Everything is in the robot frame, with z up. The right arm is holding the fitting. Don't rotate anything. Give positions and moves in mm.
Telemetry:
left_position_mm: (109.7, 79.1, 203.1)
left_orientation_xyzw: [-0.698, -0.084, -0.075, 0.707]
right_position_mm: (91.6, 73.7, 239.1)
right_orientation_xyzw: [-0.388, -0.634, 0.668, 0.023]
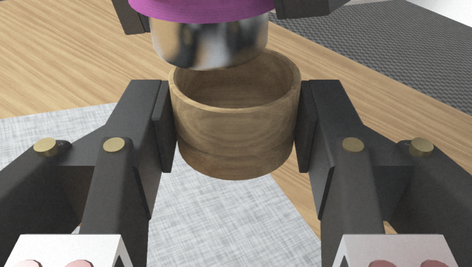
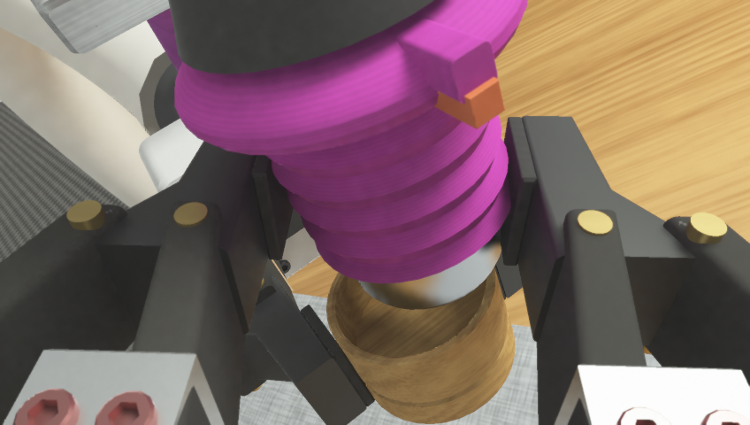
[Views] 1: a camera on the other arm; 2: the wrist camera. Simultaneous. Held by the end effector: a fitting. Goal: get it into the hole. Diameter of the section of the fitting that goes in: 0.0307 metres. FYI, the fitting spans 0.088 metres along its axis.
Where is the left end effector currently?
(109.7, 79.1, 203.1)
